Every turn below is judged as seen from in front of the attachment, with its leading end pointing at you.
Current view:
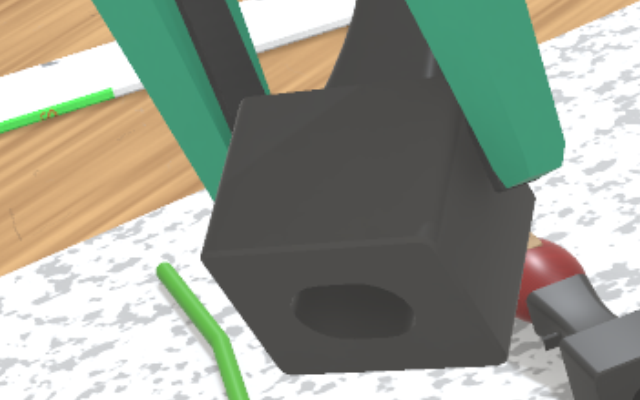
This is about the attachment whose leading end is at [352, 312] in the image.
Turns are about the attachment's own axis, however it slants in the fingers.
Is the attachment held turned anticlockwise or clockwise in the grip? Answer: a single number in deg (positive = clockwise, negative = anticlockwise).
27.6

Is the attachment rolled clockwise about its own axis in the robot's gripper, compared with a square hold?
Yes
